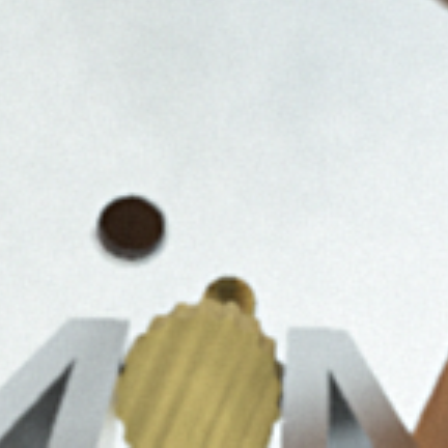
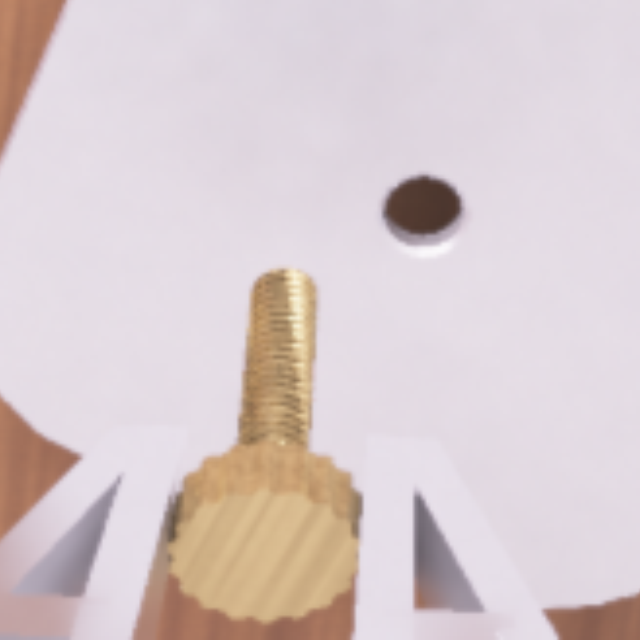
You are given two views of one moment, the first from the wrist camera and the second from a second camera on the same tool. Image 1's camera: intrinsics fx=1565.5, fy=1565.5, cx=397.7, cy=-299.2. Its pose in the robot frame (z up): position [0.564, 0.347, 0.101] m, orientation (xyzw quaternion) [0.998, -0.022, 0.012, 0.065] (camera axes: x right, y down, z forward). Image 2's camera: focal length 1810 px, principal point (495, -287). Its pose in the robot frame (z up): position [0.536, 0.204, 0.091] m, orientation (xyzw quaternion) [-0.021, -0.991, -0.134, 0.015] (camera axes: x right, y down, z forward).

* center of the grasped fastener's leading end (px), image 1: (228, 303)
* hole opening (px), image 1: (129, 230)
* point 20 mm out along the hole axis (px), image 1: (93, 346)
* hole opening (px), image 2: (423, 215)
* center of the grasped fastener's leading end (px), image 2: (284, 290)
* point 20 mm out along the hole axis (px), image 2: (422, 371)
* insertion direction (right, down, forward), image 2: [-0.04, -0.27, 0.96]
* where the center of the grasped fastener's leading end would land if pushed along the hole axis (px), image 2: (295, 206)
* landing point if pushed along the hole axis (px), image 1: (239, 239)
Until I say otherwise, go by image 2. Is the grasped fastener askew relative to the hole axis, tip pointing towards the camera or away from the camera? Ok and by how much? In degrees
12 deg towards
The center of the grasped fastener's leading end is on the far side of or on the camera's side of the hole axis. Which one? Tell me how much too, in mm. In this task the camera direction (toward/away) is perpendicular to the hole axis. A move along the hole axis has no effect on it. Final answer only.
0 mm
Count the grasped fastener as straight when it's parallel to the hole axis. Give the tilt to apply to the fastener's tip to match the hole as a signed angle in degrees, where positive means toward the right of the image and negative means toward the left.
+2°
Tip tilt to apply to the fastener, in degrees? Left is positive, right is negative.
-2°
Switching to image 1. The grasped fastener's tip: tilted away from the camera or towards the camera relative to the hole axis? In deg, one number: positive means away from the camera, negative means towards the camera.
11
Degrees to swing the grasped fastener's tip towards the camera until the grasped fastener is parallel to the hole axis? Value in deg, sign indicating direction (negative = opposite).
11
